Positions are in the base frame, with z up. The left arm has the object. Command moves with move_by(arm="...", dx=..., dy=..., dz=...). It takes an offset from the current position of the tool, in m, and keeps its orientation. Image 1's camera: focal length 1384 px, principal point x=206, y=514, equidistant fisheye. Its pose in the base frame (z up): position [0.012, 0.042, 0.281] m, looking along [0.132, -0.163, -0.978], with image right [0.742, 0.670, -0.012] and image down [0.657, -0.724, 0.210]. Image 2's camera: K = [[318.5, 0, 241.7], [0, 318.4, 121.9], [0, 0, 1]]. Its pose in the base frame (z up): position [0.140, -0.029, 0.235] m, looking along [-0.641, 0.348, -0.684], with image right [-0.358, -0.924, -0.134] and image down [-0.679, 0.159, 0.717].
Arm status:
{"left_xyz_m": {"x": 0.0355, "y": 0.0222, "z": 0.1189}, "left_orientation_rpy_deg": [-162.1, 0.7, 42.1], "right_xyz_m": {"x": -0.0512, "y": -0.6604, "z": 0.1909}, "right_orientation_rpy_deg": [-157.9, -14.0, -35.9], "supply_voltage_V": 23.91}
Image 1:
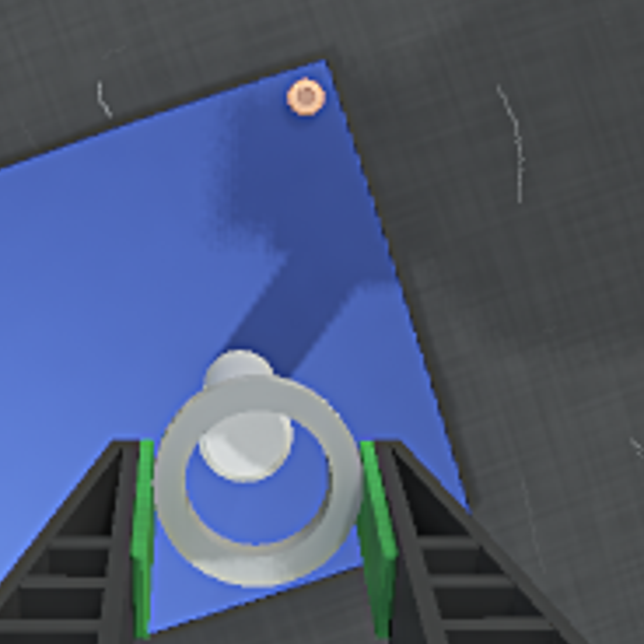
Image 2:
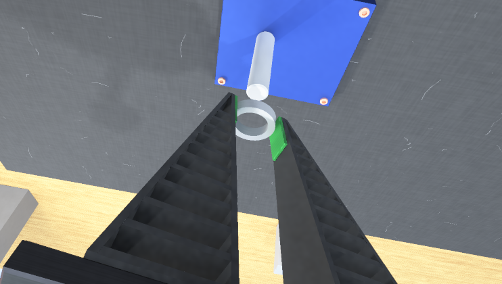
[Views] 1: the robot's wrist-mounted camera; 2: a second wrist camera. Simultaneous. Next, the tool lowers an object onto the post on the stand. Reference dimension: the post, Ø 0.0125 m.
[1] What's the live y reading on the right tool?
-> -0.6604 m

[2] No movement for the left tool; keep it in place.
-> move_by(arm="left", dx=0.0000, dy=0.0000, dz=0.0000)

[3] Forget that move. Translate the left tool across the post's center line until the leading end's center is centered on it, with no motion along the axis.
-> move_by(arm="left", dx=-0.0017, dy=0.0004, dz=0.0000)

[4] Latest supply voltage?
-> 23.91 V
